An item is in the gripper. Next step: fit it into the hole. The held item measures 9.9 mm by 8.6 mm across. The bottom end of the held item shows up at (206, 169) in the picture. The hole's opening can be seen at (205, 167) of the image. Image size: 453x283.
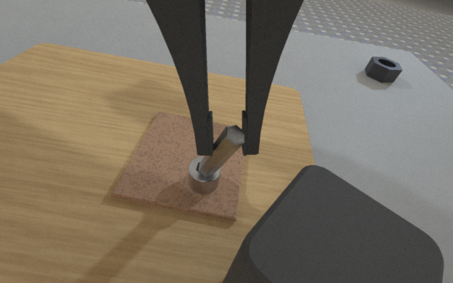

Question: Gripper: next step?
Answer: Swing the item's back end 14° to the left and 14° further from the camera, pivoting on its tip. Turn it 8° clockwise, as seen from its back end. Move the item 1 mm to the left and 2 mm further from the camera. Then push it straight in.

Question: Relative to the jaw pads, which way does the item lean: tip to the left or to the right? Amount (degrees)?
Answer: 22° left

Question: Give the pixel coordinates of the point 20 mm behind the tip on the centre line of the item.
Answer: (218, 154)

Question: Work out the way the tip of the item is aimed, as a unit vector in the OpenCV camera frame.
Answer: [-0.37, 0.45, 0.81]

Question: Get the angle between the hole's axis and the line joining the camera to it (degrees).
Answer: 37

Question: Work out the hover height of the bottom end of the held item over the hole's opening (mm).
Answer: 2

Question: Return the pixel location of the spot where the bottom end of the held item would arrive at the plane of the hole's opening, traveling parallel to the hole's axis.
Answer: (206, 170)

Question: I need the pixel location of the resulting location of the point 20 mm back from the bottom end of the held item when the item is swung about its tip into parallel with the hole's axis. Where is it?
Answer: (209, 143)
